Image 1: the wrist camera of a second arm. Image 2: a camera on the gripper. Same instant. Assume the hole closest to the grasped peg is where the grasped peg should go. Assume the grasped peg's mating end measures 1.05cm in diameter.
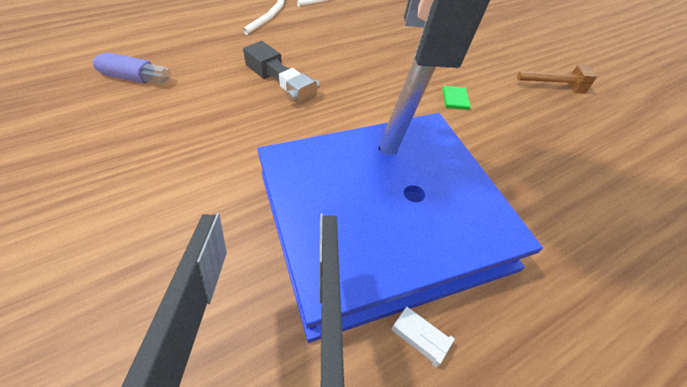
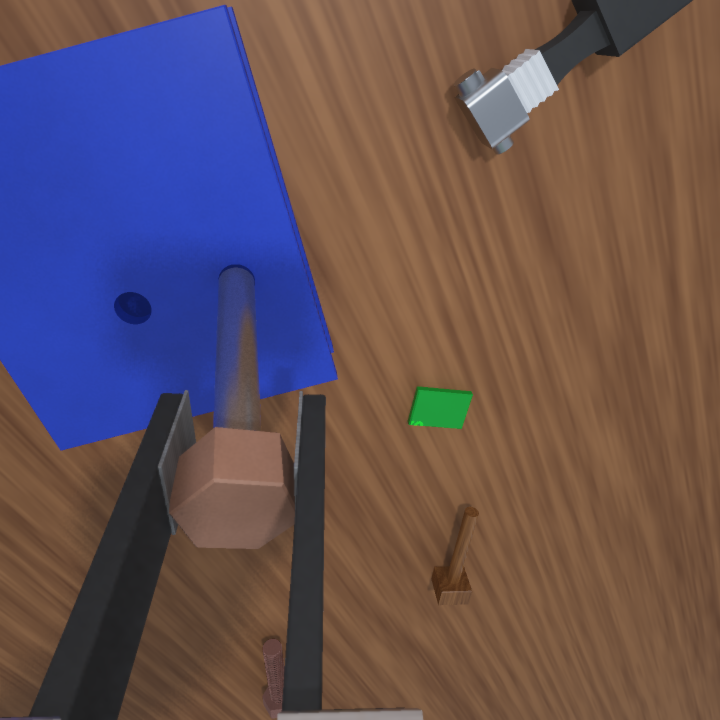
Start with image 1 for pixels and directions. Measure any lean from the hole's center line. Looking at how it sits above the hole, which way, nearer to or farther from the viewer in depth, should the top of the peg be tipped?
Toward the viewer
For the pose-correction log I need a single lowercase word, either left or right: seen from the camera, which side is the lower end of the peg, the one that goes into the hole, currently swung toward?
left
